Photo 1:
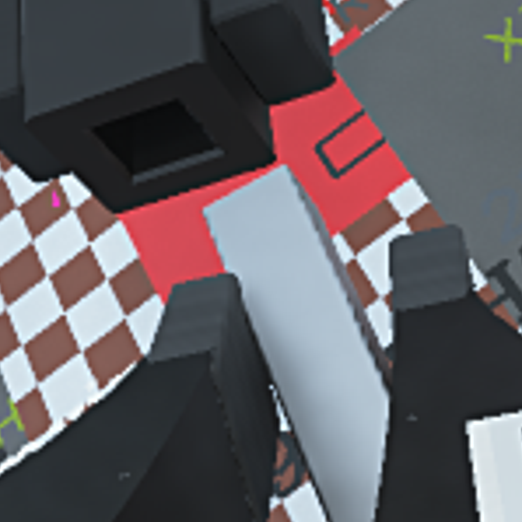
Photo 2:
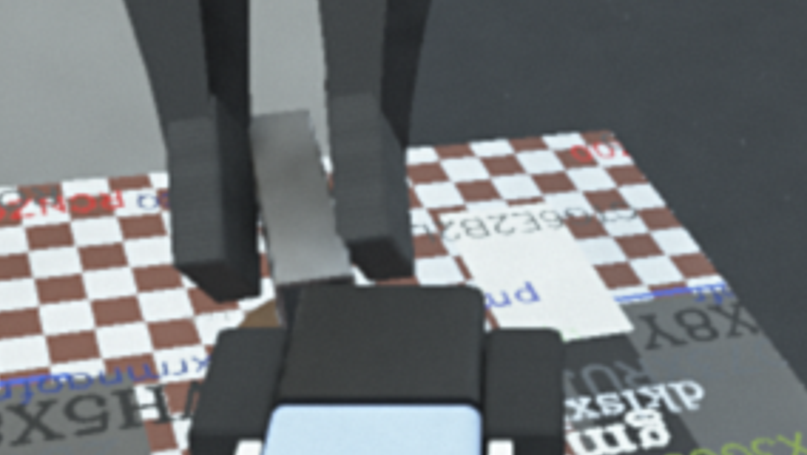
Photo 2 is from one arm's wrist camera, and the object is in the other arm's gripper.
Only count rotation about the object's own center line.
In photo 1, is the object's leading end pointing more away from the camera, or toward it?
Away
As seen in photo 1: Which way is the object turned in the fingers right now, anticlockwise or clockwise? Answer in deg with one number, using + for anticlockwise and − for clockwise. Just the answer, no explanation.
9
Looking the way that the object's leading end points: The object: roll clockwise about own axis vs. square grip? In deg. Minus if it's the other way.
-9
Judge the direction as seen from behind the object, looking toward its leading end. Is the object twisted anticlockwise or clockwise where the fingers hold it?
Anticlockwise
